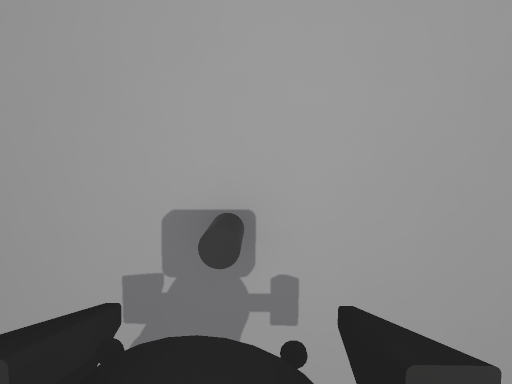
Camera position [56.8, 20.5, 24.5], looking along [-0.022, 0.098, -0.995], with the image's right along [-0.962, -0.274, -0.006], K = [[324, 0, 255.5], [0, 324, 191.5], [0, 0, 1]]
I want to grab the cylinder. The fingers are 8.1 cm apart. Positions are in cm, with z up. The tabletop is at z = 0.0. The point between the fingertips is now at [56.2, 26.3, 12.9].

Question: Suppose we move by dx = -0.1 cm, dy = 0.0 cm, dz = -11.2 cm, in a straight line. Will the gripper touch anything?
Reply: No.

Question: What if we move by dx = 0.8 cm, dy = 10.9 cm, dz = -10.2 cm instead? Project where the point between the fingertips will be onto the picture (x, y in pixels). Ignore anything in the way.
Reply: [191, 382]
